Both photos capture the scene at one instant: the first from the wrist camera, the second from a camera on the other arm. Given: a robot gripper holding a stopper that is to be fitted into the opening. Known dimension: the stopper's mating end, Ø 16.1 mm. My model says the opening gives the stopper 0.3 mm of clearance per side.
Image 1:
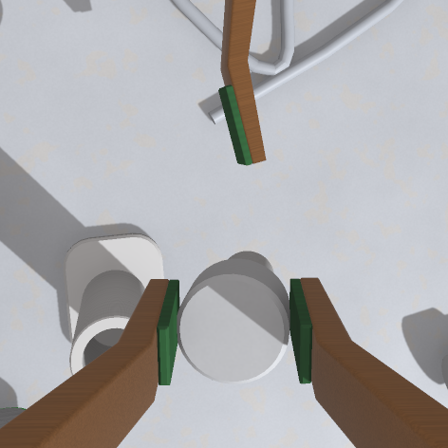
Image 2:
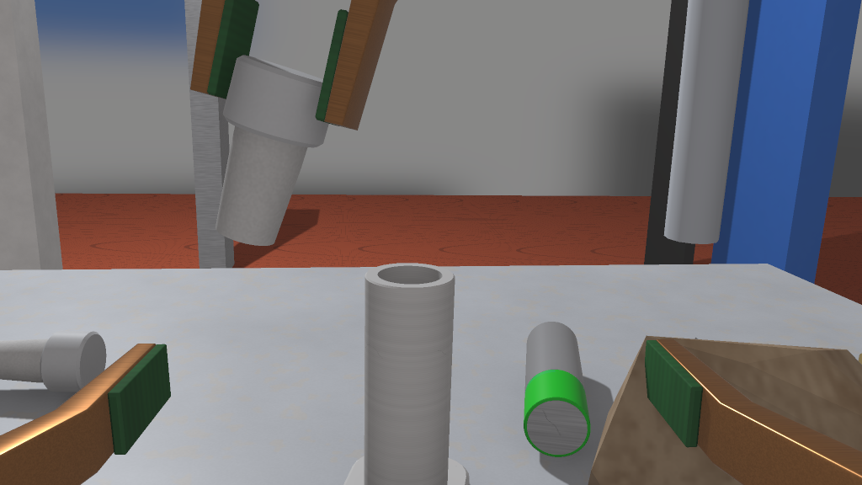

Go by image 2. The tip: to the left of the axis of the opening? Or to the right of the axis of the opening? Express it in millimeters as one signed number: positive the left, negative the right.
40

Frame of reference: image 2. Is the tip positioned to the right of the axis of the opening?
No

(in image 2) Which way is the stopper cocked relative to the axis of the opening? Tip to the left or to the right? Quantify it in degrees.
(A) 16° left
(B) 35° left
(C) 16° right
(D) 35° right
A

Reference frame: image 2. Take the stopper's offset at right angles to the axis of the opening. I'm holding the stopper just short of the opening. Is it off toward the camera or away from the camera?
It's off toward the camera.

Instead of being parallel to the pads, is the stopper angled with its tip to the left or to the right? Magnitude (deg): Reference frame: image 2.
6° left
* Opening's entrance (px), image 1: (114, 359)
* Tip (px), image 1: (247, 277)
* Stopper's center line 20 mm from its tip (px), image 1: (240, 301)
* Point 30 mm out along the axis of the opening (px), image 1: (114, 403)
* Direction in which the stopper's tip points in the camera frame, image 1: [0.07, -0.12, 0.99]
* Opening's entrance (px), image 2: (410, 274)
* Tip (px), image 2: (245, 234)
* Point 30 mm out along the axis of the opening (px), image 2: (412, 157)
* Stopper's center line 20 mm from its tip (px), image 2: (267, 151)
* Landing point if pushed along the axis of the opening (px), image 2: (247, 288)
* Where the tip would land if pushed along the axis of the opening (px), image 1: (238, 267)
